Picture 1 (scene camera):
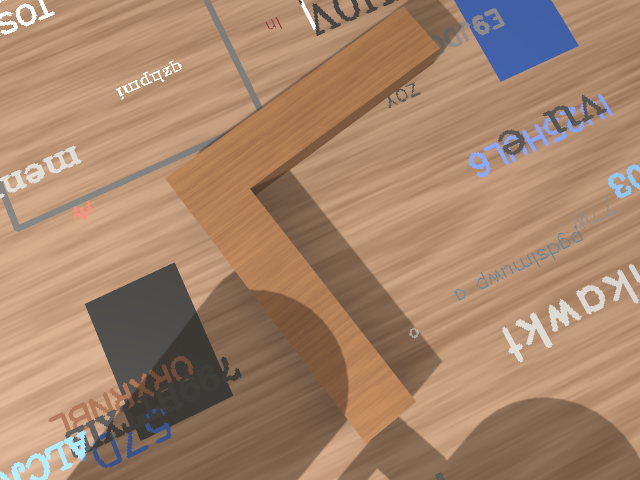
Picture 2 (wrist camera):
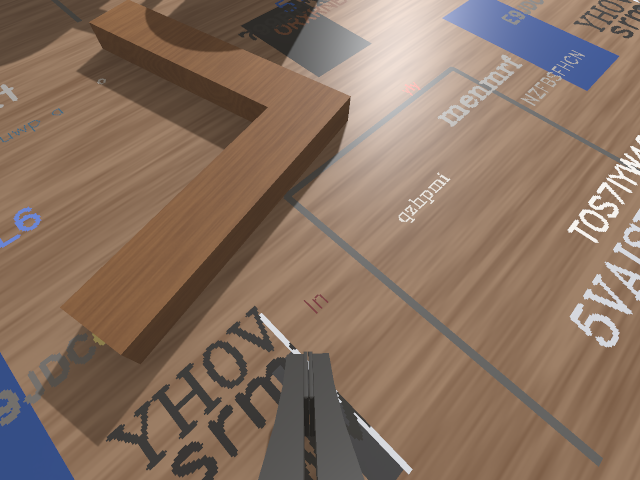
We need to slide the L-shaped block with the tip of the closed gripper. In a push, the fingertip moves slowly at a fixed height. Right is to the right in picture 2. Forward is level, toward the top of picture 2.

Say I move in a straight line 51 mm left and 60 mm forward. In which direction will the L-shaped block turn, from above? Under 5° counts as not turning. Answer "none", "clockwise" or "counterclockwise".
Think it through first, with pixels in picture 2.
The push goes from [308, 368] to [185, 213].
In picture 2, it goes mostly up.
The center of mass is at [214, 124].
The push's line passes left of the center of mass.
Pushing up, left of the center of mass, turns it clockwise.
Answer: clockwise

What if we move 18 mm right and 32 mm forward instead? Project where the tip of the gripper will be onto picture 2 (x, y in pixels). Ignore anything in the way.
[356, 278]

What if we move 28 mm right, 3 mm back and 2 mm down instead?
[391, 379]
